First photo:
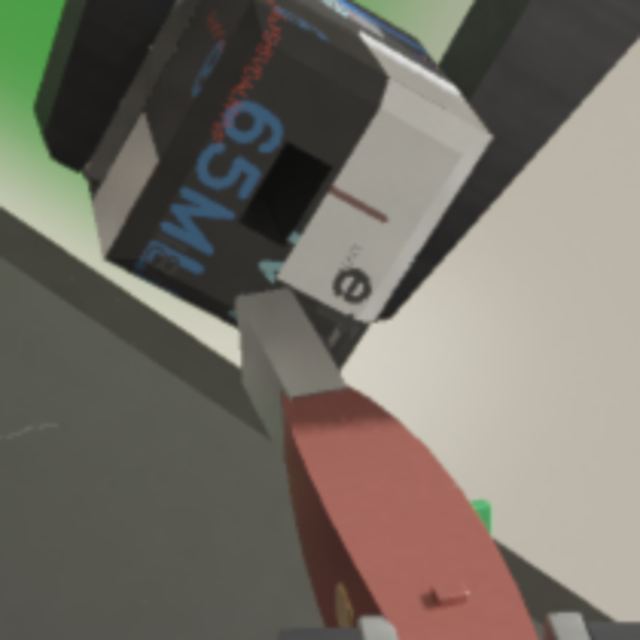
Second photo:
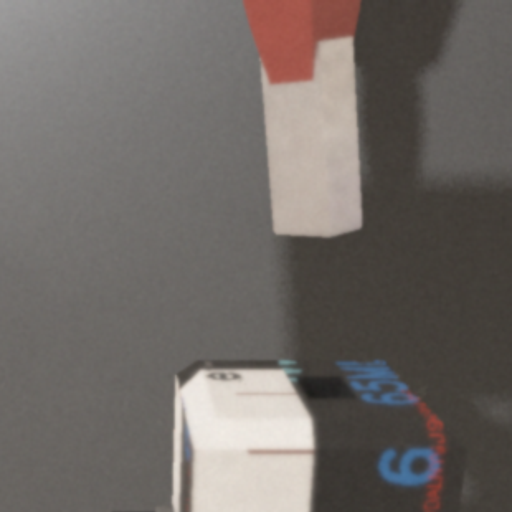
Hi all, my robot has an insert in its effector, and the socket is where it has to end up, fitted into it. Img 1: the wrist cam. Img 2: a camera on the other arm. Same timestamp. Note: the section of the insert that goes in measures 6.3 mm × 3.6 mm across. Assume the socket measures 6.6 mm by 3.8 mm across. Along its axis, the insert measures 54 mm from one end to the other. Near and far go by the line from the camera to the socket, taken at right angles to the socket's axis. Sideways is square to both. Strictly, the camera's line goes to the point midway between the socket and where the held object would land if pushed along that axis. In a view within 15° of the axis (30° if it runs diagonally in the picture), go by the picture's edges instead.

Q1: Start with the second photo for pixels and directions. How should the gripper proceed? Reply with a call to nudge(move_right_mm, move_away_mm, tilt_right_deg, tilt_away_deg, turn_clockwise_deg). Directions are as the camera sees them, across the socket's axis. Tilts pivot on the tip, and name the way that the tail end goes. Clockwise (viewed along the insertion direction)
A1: nudge(1.5, -6.1, 8, 1, 36)
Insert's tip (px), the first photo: (264, 333)
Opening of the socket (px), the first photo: (285, 194)
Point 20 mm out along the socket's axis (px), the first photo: (331, 299)
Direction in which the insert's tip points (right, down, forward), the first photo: [-0.21, -0.56, 0.80]
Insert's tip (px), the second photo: (317, 231)
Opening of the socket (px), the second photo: (325, 387)
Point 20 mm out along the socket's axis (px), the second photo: (345, 124)
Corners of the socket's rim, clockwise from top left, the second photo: (295, 376), (341, 376), (358, 399), (308, 399)
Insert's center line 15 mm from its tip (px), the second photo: (304, 34)
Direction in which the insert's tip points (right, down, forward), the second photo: [0.13, 0.93, 0.35]
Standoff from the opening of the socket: 11.4 mm
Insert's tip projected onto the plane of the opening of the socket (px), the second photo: (308, 367)
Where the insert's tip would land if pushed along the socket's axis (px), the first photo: (242, 273)
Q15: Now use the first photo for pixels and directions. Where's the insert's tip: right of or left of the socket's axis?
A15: Left
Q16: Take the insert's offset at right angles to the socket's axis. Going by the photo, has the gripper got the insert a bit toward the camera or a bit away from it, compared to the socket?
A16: A bit away from the camera, 4.1 mm.
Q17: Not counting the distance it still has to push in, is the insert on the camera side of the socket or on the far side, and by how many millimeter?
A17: On the far side, 4.1 mm.
